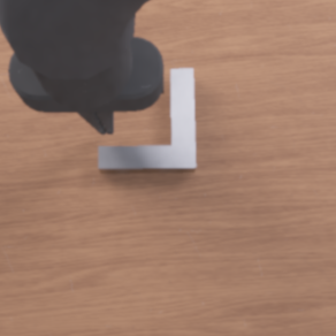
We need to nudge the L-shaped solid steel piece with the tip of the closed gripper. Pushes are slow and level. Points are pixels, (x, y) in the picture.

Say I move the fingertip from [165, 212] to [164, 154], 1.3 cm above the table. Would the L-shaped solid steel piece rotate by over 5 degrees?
No.
